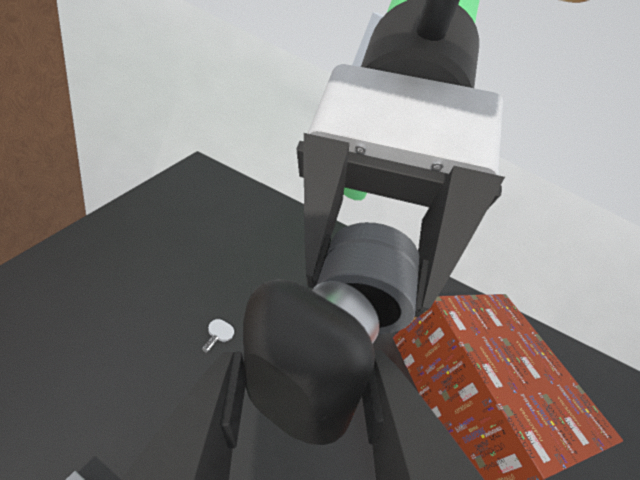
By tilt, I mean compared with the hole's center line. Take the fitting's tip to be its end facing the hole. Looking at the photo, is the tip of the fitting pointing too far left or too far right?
It's pointing too far right.
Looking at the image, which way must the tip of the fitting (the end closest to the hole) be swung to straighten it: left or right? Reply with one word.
left
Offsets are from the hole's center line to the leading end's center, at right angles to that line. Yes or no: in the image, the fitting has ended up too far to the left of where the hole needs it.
Yes
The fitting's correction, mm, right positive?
6 mm
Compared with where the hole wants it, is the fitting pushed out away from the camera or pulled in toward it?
Pulled in
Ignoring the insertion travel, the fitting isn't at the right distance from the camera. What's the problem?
It's too close to the camera.
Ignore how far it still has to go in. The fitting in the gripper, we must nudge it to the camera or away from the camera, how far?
Away from the camera, 2 mm.
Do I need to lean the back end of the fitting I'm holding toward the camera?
No.
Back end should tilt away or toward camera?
away
